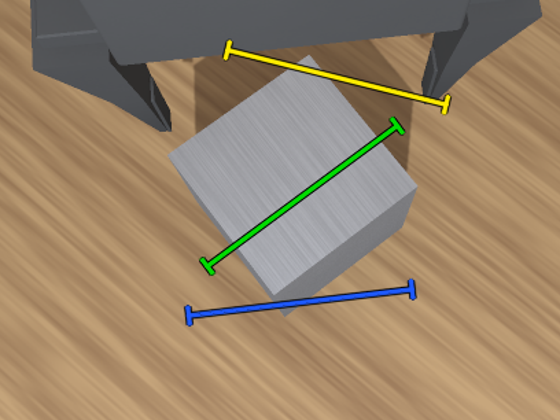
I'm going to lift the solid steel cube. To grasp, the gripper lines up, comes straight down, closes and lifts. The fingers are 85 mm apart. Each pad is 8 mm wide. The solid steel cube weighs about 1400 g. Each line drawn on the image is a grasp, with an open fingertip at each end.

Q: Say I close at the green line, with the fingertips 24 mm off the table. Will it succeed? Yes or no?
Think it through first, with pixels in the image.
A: Open fingertips: (207, 266) and (397, 125)
Way in: clear.
The fingers overlap it by 33 mm from their tips.
Width at the pads: 56 mm
Once gripped, the pads press on it head-on.
Weight: about 1400 g
Center of mass: (296, 194), 2 mm horizontally from the middle of where it's gripped
The pads can hold that.
Answer: Yes
